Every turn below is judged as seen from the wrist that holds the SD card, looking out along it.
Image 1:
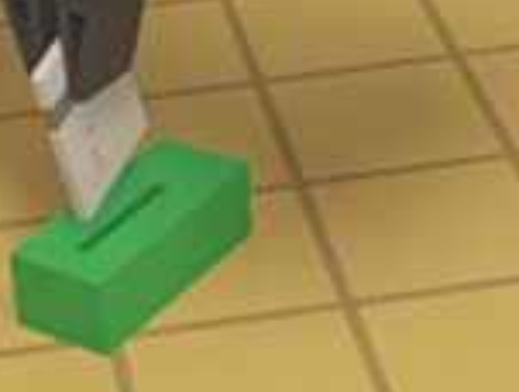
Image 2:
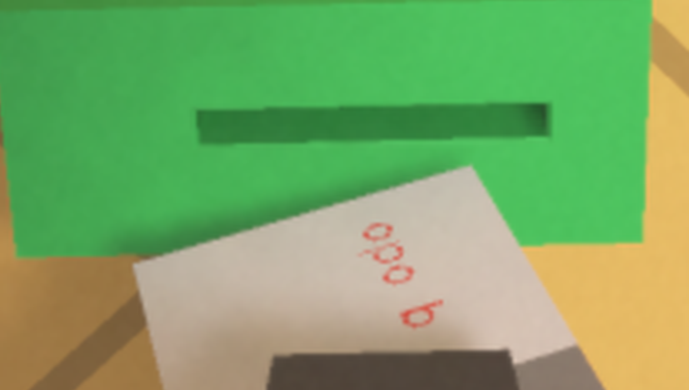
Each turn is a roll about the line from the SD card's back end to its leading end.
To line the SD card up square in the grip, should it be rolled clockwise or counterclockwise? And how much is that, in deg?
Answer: clockwise, 8 degrees
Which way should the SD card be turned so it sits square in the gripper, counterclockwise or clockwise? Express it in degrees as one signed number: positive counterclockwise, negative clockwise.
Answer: -8
